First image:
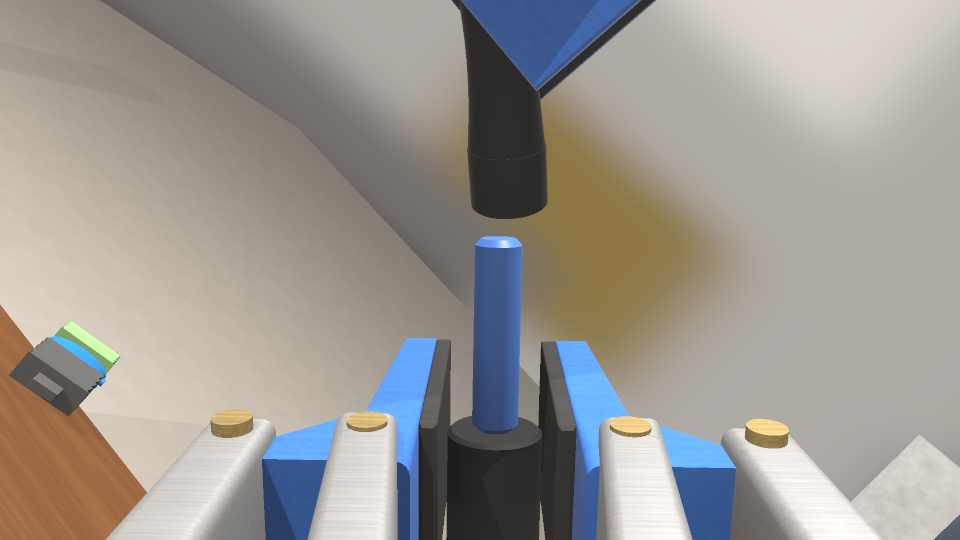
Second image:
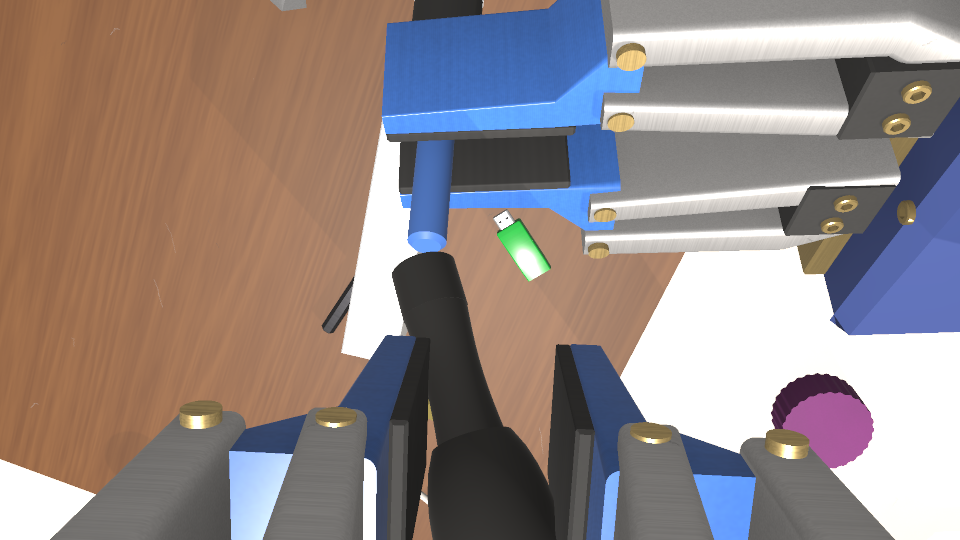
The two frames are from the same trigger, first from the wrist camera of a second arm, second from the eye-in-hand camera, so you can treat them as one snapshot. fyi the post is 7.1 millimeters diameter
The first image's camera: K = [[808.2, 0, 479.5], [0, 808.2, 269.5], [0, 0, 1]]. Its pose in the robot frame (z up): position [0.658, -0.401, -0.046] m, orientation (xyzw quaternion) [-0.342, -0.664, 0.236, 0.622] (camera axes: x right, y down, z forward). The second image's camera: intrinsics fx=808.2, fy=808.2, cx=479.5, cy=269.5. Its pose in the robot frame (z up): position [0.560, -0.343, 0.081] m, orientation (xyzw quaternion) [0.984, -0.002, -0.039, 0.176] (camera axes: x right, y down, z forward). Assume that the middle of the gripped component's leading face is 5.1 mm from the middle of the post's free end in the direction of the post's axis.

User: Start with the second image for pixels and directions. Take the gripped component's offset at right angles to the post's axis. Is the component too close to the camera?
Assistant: Yes.
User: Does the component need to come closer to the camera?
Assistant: No.
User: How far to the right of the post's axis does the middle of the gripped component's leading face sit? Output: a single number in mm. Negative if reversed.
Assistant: -0.3
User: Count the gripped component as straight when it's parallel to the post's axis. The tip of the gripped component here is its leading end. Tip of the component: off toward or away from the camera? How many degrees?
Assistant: Toward, 2°
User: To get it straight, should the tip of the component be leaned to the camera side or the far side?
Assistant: Lean it 2° to the far side.
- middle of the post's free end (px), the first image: (498, 238)
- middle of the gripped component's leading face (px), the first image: (509, 204)
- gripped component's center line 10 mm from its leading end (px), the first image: (506, 138)
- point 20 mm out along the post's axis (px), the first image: (501, 100)
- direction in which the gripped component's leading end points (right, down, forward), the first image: [0.06, 0.88, 0.46]
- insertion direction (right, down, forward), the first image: [-0.02, 0.99, 0.16]
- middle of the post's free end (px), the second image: (426, 246)
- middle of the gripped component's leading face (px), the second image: (422, 267)
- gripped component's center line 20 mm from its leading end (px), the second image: (452, 373)
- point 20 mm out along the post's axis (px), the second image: (417, 349)
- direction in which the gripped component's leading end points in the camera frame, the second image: [-0.27, -0.87, 0.41]
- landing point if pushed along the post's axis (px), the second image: (425, 242)
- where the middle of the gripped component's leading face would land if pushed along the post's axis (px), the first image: (508, 238)
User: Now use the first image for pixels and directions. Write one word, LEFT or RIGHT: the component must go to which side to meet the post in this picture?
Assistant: LEFT
